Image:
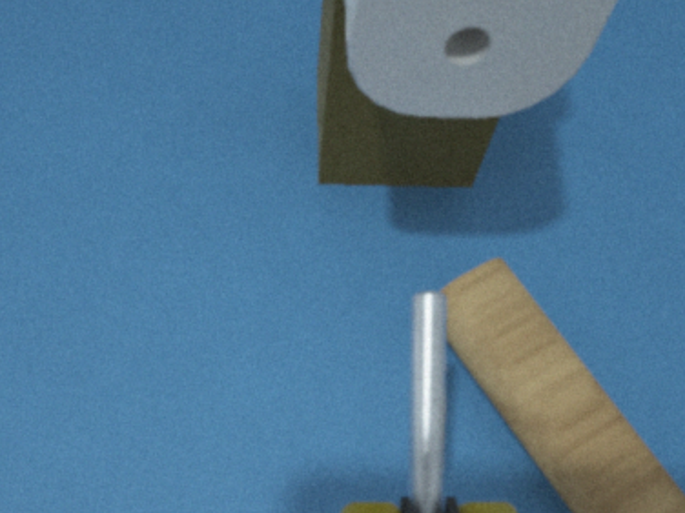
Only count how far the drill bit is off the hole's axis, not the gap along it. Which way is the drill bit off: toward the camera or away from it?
Away from the camera, 10.3 mm.
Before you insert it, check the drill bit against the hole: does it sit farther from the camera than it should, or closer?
Farther
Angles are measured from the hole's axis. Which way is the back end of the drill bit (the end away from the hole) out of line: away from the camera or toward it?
Away from the camera
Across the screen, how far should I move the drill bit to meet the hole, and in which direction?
6.0 mm to the right
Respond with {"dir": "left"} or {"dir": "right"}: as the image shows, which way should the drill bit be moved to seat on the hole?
{"dir": "right"}
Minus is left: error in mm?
-6.0 mm
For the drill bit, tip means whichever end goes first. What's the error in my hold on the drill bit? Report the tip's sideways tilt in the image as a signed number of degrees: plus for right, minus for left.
5°
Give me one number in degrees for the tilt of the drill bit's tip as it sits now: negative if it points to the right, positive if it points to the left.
-5°
